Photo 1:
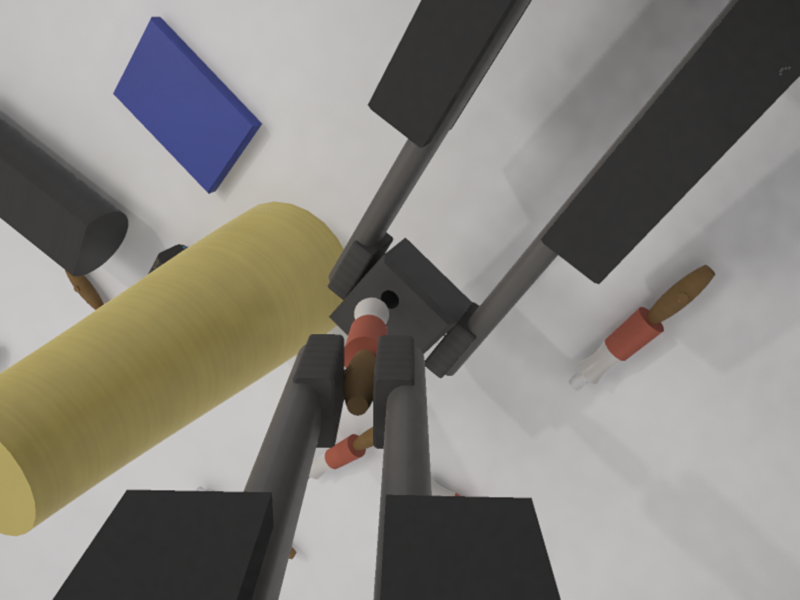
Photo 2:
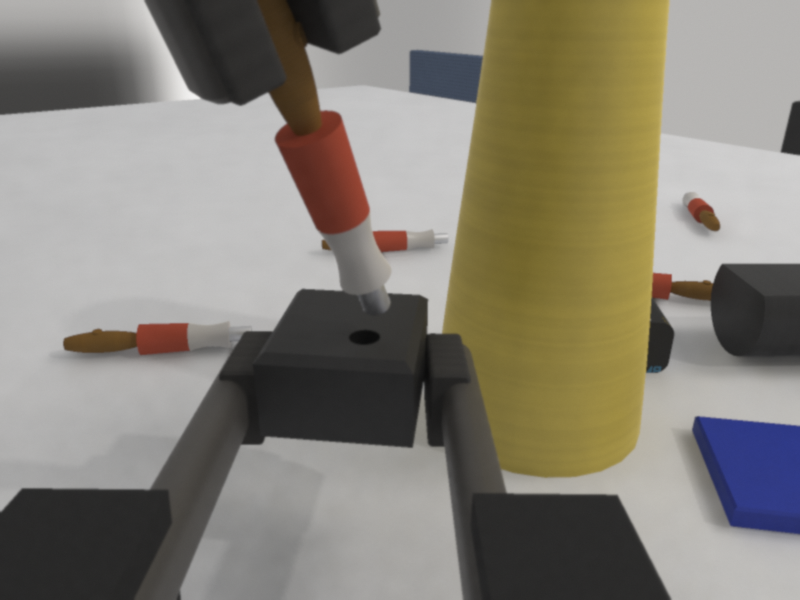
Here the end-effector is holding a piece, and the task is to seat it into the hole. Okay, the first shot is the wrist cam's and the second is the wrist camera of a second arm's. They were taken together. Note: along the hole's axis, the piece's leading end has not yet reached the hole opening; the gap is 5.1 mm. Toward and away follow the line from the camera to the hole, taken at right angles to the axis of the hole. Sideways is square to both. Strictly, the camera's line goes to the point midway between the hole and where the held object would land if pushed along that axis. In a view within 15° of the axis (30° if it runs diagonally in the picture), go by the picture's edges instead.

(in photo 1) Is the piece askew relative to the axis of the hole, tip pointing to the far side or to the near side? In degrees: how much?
far side, 17.9°

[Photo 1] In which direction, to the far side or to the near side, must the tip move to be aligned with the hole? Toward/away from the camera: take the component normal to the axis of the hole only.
near side

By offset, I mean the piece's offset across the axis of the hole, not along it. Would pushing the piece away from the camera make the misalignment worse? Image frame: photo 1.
Yes
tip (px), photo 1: (373, 305)
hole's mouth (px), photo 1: (389, 299)
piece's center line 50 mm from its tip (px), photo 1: (359, 392)
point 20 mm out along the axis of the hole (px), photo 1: (358, 330)
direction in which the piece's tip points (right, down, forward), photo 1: [0.01, -0.32, 0.95]
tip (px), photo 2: (377, 306)
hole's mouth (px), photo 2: (364, 337)
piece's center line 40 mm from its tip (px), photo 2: (291, 85)
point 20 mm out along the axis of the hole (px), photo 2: (361, 225)
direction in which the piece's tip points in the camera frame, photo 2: [0.26, 0.73, 0.64]
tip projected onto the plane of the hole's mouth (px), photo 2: (377, 333)
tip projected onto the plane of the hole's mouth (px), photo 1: (380, 298)

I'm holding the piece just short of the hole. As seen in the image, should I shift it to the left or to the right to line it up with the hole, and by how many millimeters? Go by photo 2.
To the left, 2.3 mm
